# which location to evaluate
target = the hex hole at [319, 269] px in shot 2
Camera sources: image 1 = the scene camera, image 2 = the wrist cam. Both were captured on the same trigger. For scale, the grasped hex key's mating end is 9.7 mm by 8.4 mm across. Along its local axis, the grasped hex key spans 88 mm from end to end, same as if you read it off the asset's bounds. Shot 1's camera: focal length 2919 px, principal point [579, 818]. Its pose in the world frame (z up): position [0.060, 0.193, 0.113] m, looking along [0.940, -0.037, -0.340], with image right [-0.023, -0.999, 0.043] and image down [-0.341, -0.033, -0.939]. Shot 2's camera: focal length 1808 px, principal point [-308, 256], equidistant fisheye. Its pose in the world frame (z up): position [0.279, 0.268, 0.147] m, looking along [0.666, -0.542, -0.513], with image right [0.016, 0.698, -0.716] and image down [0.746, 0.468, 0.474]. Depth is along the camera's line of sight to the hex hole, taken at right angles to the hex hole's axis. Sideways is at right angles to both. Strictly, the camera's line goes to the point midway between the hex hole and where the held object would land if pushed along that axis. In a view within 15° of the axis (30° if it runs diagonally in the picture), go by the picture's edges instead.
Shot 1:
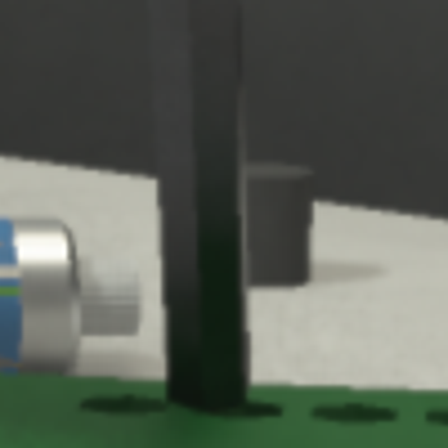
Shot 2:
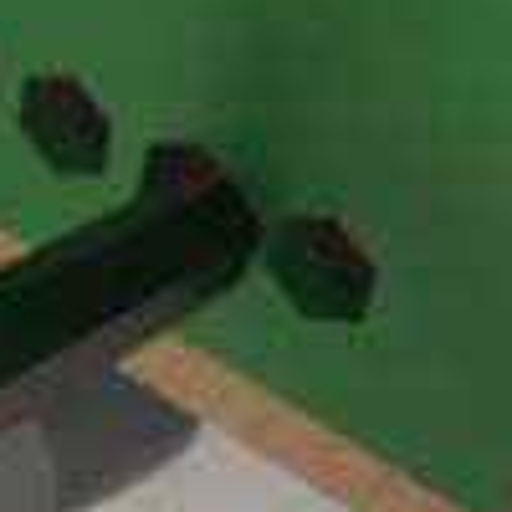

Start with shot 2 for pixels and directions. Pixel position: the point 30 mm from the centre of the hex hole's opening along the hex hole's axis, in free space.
[85, 492]
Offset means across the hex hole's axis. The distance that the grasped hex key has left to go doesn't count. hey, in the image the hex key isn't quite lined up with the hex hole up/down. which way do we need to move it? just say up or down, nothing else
down
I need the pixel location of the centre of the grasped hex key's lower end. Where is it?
[213, 227]
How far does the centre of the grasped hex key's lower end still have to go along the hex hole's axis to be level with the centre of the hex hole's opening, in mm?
1.2 mm
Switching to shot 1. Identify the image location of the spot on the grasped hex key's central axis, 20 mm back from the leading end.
[202, 218]
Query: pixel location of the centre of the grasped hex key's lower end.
[209, 396]
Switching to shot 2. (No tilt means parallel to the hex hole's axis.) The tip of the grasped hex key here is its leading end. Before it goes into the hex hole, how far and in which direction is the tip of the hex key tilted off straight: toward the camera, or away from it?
13° away from the camera
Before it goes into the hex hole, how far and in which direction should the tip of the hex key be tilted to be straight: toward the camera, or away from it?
13° toward the camera
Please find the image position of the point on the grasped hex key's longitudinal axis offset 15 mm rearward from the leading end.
[112, 284]
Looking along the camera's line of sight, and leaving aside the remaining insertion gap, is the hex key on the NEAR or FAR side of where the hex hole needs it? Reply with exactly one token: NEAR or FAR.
FAR
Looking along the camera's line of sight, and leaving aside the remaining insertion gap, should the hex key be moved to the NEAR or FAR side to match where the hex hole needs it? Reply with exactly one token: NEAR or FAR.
NEAR
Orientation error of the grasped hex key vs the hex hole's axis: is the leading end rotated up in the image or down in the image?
down
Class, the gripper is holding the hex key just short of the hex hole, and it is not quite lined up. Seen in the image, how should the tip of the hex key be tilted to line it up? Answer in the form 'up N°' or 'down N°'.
up 5°
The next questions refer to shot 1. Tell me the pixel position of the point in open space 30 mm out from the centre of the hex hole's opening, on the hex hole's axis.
[121, 116]
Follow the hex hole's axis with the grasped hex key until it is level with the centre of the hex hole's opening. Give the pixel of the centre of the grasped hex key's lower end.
[209, 407]
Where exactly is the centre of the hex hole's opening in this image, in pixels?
[124, 405]
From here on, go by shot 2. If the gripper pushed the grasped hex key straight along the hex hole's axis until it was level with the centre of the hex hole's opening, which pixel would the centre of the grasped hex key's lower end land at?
[221, 219]
